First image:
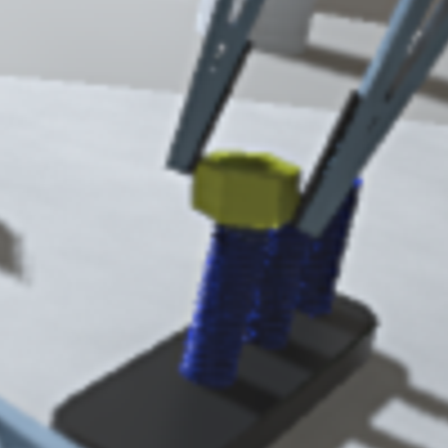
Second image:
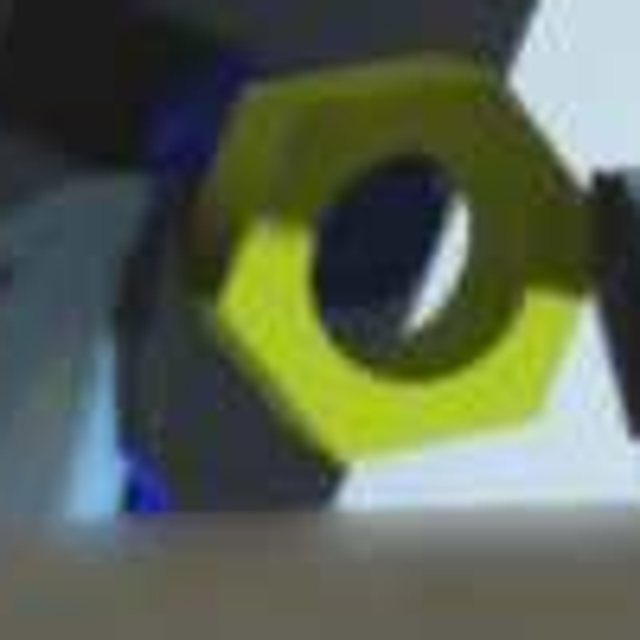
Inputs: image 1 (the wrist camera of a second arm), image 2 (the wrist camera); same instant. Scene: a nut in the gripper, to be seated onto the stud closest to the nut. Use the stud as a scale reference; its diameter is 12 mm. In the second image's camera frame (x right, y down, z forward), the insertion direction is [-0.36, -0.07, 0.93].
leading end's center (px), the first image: (243, 212)
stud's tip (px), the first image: (241, 224)
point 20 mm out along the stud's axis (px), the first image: (262, 132)
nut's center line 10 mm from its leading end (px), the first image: (248, 164)
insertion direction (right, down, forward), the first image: [-0.16, 0.89, 0.42]
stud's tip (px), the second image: (346, 215)
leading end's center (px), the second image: (360, 237)
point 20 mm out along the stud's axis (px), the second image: (431, 268)
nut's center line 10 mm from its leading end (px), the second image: (421, 266)
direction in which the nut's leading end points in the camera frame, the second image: [-0.45, -0.09, 0.89]
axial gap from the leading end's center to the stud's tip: 2.5 mm
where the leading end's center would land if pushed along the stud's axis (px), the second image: (351, 231)
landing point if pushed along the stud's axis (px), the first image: (240, 223)
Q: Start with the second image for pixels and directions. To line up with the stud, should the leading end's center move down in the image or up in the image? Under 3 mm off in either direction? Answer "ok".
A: ok
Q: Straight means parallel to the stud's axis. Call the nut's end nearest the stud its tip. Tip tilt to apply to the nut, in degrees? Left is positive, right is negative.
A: -5.8°
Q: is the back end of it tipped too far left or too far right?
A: right
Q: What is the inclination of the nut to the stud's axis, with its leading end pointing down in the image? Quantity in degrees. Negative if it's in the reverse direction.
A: -1.3
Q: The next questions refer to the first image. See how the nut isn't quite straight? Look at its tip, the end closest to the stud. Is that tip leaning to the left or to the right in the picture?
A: Right
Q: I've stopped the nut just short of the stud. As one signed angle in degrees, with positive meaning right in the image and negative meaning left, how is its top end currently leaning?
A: -5.8°
